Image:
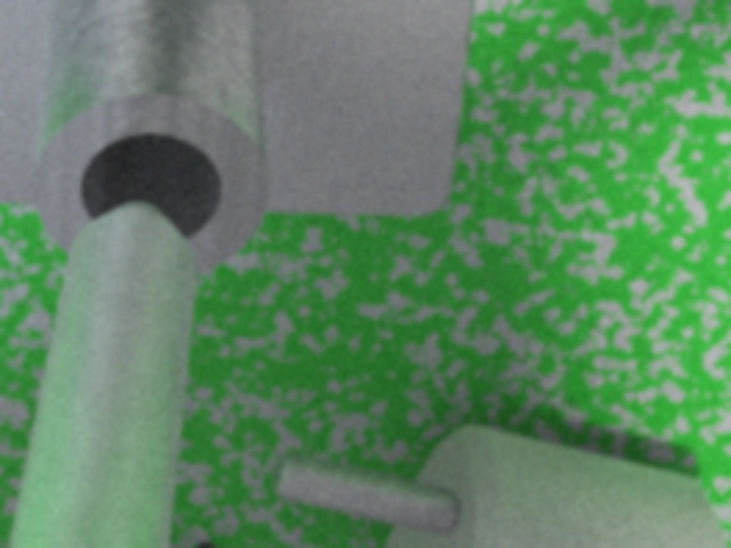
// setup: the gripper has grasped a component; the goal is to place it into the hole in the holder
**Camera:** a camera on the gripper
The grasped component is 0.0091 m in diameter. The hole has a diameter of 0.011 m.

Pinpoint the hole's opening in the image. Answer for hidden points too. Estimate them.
[151, 190]
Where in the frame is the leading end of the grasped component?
[139, 223]
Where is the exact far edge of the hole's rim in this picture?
[150, 245]
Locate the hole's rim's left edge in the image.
[80, 189]
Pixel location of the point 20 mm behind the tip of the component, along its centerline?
[111, 403]
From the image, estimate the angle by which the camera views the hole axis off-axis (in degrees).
40
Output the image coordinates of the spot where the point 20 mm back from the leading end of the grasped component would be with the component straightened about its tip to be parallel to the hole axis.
[135, 433]
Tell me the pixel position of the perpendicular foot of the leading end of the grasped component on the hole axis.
[150, 265]
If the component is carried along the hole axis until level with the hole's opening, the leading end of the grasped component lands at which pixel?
[140, 149]
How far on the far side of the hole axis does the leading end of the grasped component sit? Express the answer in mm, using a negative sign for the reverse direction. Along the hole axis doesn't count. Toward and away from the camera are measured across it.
-3.9
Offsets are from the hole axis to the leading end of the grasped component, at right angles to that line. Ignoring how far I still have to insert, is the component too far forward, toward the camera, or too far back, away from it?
It's too far forward.
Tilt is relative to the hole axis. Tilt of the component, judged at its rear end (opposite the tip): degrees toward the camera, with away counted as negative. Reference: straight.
7°
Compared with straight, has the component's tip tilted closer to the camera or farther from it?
Farther from the camera.
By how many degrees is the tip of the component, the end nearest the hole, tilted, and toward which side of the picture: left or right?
5° to the right
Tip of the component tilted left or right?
Right
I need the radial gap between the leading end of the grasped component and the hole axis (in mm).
4.0
